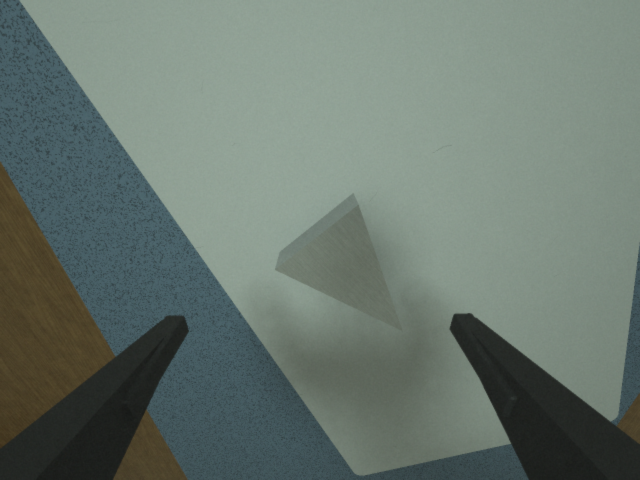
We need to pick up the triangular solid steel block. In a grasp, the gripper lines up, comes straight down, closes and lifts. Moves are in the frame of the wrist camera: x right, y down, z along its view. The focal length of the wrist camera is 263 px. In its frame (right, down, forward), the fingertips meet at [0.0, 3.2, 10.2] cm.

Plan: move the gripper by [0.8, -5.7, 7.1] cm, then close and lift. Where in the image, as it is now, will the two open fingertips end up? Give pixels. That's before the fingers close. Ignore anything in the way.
[254, 202] and [409, 201]

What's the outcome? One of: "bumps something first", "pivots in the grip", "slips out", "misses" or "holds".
slips out

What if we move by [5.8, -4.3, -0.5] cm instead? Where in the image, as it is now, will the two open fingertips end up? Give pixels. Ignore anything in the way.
[339, 211] and [616, 210]

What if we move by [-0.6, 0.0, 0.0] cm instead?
[171, 323] and [434, 321]
